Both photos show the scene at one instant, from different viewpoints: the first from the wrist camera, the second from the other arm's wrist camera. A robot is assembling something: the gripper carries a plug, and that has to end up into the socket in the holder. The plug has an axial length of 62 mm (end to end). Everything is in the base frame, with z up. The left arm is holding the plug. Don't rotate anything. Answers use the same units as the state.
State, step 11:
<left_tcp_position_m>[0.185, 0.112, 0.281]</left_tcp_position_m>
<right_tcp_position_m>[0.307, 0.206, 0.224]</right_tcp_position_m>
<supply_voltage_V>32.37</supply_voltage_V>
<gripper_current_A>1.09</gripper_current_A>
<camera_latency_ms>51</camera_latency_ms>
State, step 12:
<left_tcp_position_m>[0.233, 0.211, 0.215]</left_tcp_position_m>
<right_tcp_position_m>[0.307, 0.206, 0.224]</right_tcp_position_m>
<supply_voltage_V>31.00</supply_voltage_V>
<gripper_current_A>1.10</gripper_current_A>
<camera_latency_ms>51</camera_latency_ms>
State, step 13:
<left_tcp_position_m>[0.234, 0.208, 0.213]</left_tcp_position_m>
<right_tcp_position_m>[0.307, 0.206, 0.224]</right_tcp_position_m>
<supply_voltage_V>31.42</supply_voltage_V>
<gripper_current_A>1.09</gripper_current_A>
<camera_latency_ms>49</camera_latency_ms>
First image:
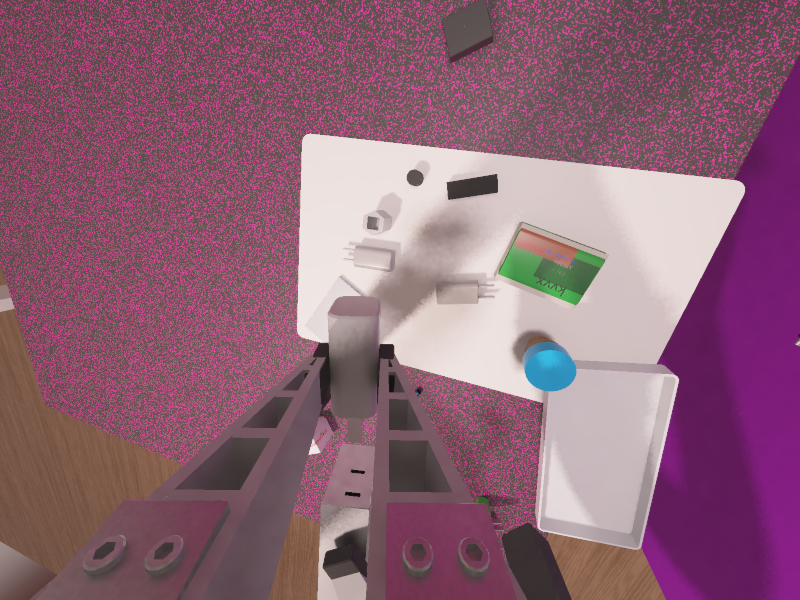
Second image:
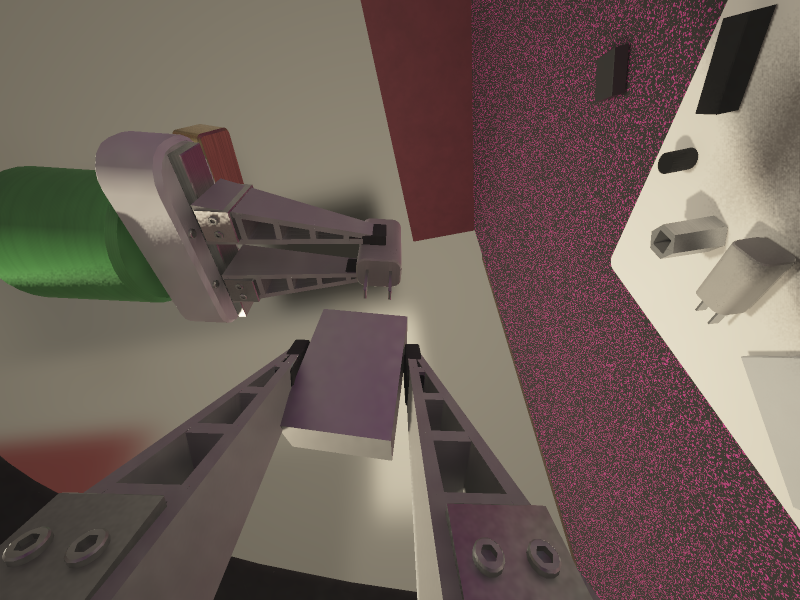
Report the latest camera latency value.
49 ms
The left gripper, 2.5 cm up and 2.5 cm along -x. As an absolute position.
[0.209, 0.208, 0.238]
